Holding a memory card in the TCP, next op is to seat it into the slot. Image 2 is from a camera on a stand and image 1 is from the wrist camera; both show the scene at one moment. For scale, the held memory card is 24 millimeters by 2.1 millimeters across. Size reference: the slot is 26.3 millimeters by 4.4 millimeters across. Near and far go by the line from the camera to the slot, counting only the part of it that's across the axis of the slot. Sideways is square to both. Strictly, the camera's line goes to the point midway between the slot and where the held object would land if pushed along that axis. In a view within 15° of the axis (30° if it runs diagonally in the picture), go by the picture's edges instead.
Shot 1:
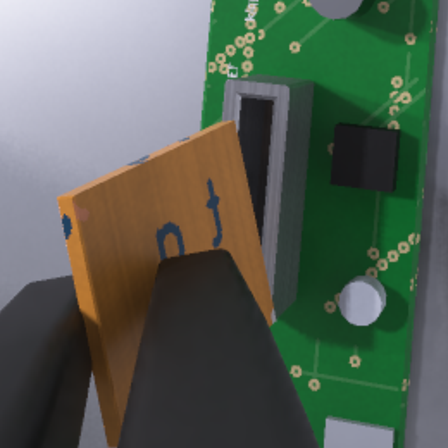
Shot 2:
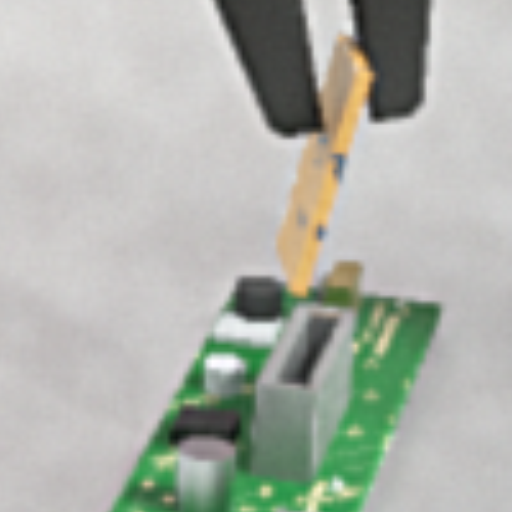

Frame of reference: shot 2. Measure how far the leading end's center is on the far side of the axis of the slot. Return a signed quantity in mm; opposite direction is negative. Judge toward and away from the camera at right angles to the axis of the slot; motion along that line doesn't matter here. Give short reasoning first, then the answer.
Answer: Shot 2: leading end at (289, 271), slot at (307, 346)
Shot 1: leading end at (248, 220), slot at (247, 202)
Let g be the gap along the axis, d the offset away from shot 2's camera, and s the offset to the right in shot 2
s ≈ -3.3 mm
In shot 2 it looks 10.2 mm out along the axis: 0.92 g + 0.39 d = 10.2
In shot 1 it looks 1.9 mm across the axis (down is positive): 0.9 d - 0.43 s = 1.9
Solving: g = 10.9 mm, d = 0.5 mm
Answer: 0.5
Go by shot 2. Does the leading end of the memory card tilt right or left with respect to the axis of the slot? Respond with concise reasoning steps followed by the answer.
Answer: Leading end at (289, 271)
30 mm back along its center line: (350, 66)
If it were straight, that would be at (304, 65)
The difference has a component of 47.0 px right
At about 7.37 px/mm, that's 47.0 / 7.37 = 6.4 mm
Its tail end leans asin(6.4 / 30) = 12° that way, so its leading end points left
Answer: Left
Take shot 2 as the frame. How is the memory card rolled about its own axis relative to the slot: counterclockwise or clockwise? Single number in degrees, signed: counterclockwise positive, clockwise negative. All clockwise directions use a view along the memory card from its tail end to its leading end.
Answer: 15
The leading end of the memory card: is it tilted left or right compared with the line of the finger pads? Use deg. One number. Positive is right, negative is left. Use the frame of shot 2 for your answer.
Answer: -25
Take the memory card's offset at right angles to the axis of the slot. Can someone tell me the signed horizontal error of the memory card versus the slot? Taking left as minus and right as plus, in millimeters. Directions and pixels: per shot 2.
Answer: -3.3 mm
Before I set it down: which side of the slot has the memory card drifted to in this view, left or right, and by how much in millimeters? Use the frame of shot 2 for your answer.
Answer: Left, 3.3 millimeters
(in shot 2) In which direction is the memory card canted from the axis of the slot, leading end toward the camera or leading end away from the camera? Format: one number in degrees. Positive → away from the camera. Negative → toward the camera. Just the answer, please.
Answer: -8
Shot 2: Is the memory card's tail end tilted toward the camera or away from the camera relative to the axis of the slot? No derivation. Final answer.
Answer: Away
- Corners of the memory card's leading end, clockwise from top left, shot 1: (220, 121), (235, 119), (277, 320), (261, 320)
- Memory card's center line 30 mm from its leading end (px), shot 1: (102, 314)
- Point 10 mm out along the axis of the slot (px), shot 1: (224, 215)
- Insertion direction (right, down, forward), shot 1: [0.26, 0.07, 0.96]
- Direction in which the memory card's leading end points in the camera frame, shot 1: [0.45, -0.08, 0.89]
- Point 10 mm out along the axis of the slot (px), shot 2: (312, 279)
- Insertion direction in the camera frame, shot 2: [-0.05, 0.93, 0.36]
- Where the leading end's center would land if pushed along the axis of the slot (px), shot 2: (284, 343)
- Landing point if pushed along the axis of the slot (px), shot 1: (272, 205)
